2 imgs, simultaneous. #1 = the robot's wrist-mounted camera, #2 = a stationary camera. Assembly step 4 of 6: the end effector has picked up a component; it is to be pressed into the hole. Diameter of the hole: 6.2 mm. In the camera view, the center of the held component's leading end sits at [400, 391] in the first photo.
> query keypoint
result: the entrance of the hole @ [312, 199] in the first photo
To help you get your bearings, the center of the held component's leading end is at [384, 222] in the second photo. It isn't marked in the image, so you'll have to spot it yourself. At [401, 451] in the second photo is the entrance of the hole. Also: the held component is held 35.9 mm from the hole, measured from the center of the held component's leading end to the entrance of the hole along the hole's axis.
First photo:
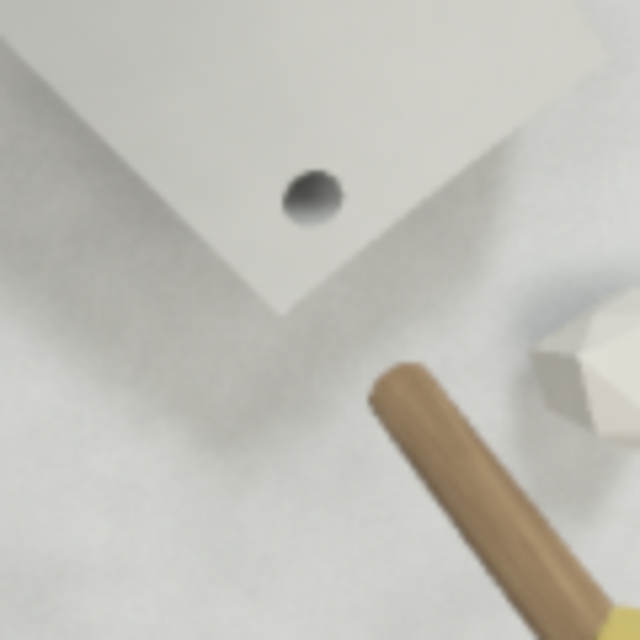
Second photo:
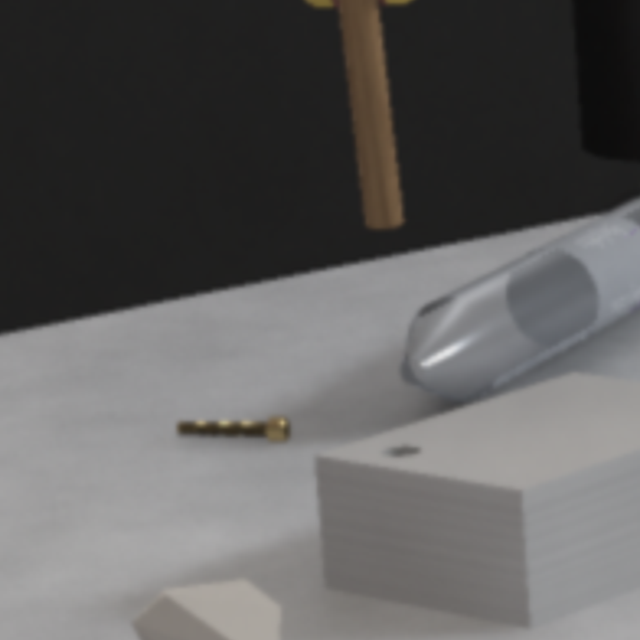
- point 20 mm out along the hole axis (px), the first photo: [357, 294]
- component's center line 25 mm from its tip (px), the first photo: [558, 600]
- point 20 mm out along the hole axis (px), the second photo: [391, 324]
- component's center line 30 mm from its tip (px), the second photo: [361, 33]
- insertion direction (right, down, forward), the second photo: [0.06, 0.96, 0.29]
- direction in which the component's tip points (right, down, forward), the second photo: [0.09, 0.89, 0.45]
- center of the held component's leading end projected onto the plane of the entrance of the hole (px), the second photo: [401, 451]
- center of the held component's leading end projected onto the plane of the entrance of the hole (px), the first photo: [310, 198]
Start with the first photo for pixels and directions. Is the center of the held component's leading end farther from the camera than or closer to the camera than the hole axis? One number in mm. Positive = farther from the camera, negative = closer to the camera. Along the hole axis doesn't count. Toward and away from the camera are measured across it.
-0.1
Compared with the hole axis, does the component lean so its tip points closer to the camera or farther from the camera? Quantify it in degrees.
closer, 7°
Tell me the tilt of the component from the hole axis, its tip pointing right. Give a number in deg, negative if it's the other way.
-8
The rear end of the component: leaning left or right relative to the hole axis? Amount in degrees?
right, 8°
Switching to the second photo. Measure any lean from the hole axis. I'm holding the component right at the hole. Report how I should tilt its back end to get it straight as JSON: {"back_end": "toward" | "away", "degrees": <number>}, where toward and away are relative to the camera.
{"back_end": "away", "degrees": 10}
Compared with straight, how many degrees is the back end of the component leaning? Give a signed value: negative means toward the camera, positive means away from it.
-10°
